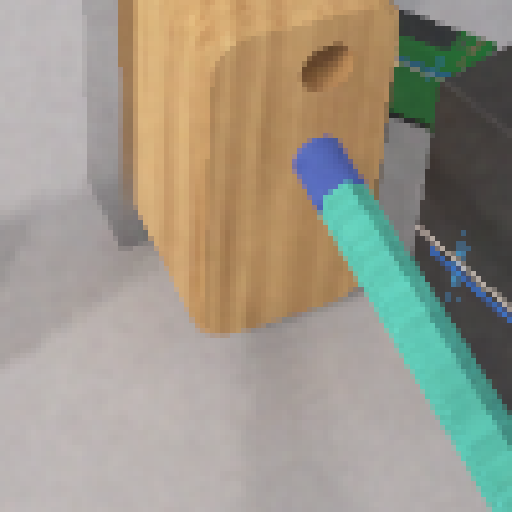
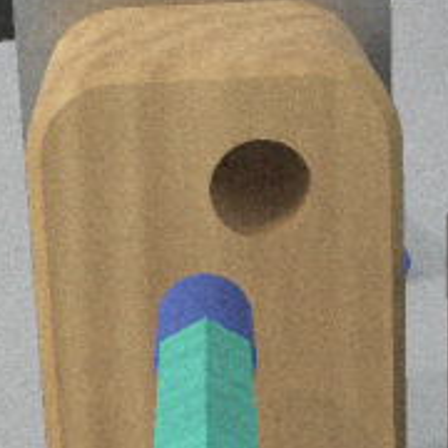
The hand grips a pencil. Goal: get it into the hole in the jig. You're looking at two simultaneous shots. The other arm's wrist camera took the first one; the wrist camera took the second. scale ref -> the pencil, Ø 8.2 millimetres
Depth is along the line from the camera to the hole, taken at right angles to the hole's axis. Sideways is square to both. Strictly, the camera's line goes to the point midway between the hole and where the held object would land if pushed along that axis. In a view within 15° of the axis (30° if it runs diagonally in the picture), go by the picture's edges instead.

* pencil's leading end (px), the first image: [314, 152]
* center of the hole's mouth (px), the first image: [328, 68]
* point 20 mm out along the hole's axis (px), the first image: [386, 153]
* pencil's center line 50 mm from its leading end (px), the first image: [468, 407]
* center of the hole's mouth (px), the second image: [261, 189]
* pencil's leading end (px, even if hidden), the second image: [204, 314]
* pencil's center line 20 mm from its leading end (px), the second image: [205, 416]
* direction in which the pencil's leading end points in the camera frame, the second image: [-0.02, -0.26, 0.97]
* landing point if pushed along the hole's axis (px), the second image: [202, 279]
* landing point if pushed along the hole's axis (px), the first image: [291, 116]

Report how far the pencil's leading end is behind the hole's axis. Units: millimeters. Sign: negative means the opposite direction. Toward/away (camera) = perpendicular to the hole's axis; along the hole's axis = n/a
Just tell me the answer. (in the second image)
7.7

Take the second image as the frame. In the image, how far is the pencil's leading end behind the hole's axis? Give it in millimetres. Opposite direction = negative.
7.7

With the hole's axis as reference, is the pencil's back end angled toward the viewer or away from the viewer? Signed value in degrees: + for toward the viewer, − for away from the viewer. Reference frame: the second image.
0

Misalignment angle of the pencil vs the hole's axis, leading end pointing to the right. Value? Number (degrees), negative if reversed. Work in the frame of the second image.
1
